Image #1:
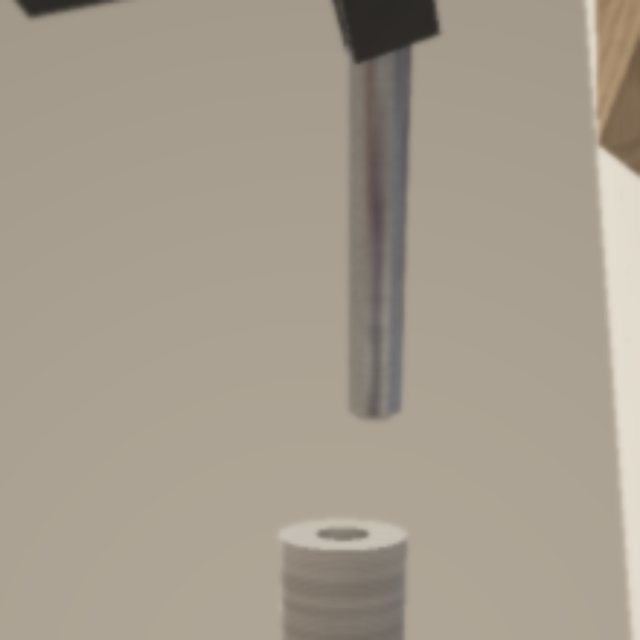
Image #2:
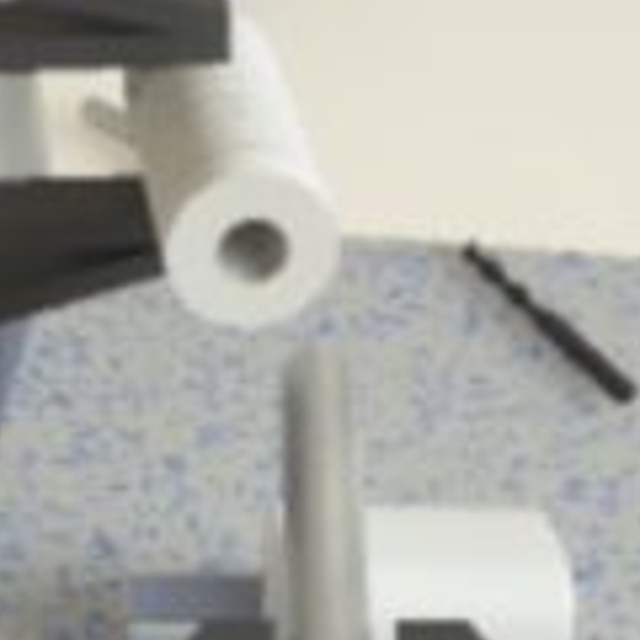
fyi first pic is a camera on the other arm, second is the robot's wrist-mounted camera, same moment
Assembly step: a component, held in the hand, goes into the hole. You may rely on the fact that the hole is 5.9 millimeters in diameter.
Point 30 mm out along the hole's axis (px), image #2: [326, 485]
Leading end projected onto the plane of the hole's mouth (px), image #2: [288, 286]
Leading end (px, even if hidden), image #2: [316, 371]
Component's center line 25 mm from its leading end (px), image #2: [326, 585]
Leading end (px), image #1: [374, 414]
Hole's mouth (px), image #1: [342, 533]
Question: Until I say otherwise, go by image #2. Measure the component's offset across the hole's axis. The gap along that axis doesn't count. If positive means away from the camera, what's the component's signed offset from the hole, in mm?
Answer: +4.0 mm
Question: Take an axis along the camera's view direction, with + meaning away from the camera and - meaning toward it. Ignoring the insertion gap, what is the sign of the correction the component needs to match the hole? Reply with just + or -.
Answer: -
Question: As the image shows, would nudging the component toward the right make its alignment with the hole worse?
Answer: Yes
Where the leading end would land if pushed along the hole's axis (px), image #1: [372, 527]
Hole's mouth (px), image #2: [252, 252]
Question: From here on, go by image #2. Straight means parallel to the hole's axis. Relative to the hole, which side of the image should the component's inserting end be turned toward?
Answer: Left
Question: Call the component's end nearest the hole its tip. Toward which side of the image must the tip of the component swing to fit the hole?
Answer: Left
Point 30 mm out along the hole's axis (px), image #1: [344, 221]
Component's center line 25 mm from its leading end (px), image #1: [378, 141]
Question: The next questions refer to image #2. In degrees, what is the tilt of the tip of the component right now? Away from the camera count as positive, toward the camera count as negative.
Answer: +3°
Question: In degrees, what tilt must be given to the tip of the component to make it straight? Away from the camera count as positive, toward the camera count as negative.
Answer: -3°
